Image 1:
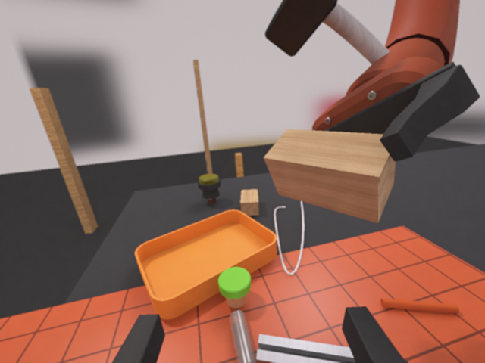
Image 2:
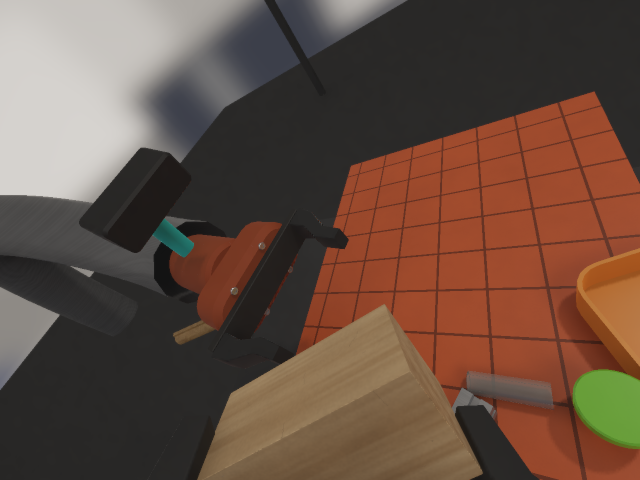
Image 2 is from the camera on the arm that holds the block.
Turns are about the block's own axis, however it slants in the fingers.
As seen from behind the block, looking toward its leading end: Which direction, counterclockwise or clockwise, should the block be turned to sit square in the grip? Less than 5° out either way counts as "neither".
Clockwise
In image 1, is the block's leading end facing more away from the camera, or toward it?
Toward
